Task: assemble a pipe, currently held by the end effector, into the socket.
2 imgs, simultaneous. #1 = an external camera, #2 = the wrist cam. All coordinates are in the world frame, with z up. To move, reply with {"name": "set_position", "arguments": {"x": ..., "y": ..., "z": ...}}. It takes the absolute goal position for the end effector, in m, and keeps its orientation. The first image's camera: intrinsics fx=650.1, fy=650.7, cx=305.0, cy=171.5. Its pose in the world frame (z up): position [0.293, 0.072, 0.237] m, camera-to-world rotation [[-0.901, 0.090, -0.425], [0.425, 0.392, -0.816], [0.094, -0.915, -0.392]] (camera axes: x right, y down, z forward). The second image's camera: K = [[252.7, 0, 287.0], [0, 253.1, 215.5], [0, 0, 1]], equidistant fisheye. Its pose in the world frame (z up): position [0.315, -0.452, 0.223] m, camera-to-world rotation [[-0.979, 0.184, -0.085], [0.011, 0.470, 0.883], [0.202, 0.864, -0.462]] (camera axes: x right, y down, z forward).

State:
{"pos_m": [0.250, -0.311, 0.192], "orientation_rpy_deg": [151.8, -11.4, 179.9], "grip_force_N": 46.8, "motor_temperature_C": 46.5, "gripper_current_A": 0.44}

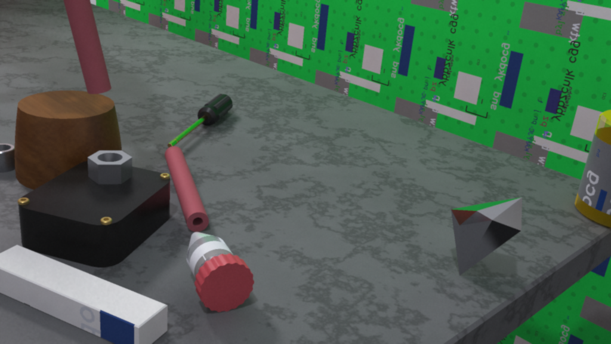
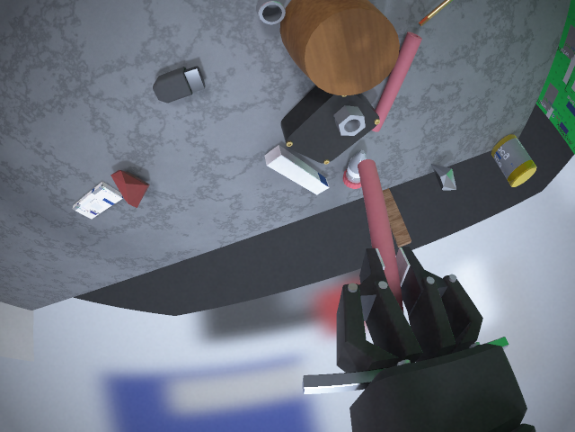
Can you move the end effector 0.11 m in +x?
{"name": "set_position", "arguments": {"x": 0.360, "y": -0.311, "z": 0.192}}
